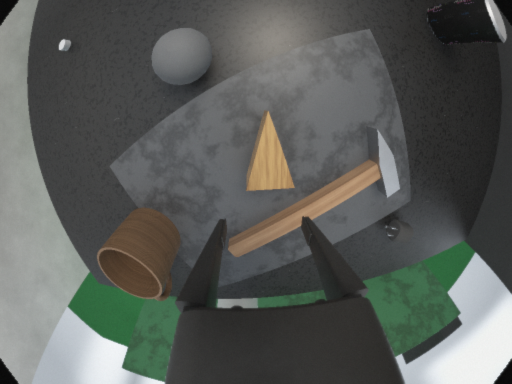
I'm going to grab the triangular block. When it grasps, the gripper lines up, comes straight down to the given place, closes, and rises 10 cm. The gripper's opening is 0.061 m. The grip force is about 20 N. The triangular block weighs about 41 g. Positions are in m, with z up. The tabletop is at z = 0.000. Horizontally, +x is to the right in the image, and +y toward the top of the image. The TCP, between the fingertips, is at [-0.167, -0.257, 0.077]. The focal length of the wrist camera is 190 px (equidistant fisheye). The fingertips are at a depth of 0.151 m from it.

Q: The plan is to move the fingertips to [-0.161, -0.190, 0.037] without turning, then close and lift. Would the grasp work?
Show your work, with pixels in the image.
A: Open fingertips: [234, 131] and [303, 131]
Their height above the table: 0.037 m
Way in: clear.
The fingers overlap it by 0.005 m from their tips.
Width at the pads: 0.014 m
Once gripped, the pads press on it about 20° from head-on.
Weight: about 41 g
Center of mass: [267, 158], 0.029 m horizontally from the middle of where it's gripped
The pads can hold that.
Answer: Yes

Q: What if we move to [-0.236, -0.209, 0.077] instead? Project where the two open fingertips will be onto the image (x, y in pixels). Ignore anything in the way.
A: [136, 170] and [210, 166]

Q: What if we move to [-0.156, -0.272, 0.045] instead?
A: [241, 218] and [302, 216]
